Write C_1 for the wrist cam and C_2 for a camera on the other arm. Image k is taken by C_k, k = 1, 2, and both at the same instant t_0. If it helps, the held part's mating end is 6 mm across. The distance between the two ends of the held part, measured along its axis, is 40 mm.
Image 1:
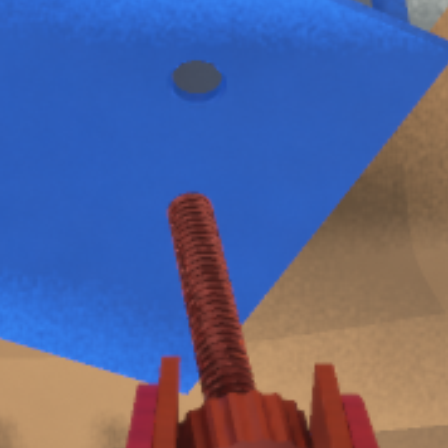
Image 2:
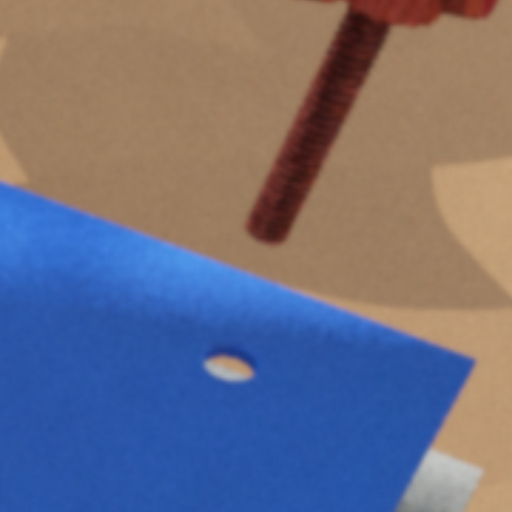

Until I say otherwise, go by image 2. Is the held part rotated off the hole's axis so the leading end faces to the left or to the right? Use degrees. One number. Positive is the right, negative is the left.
-10.4
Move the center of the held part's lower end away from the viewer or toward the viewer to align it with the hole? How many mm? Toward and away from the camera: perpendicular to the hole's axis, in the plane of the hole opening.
away, 2 mm
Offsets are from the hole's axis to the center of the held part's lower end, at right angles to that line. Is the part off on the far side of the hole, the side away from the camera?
No
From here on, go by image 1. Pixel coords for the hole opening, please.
(196, 84)
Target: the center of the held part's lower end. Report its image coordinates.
(189, 208)
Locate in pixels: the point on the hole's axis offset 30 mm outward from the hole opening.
(188, 233)
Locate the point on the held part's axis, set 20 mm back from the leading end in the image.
(215, 327)
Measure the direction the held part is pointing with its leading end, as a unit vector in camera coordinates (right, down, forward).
[-0.14, -0.67, 0.73]
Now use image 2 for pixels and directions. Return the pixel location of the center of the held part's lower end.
(265, 232)
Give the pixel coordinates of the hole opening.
(230, 360)
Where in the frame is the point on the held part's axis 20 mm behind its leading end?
(329, 101)
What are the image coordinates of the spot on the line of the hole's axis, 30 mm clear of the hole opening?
(275, 181)
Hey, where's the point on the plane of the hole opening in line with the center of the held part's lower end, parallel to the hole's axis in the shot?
(230, 369)
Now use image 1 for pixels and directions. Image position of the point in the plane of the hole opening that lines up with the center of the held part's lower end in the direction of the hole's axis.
(195, 95)
